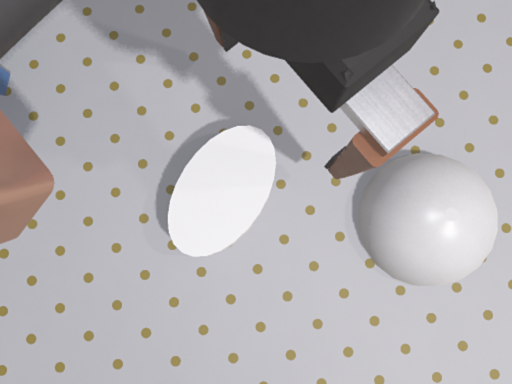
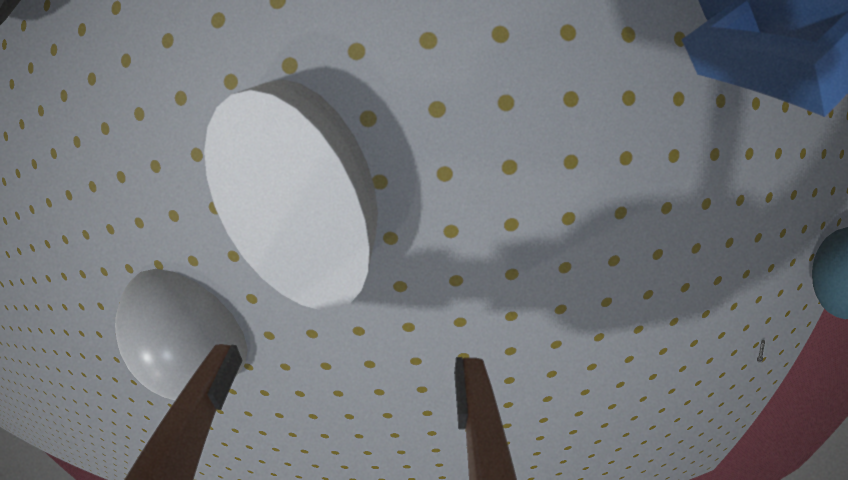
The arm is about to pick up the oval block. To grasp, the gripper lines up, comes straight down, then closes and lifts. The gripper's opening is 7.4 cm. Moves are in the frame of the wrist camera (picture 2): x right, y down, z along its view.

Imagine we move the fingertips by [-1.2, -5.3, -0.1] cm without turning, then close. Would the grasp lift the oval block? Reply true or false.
true

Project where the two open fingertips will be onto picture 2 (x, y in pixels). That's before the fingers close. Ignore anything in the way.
[204, 200] and [416, 199]
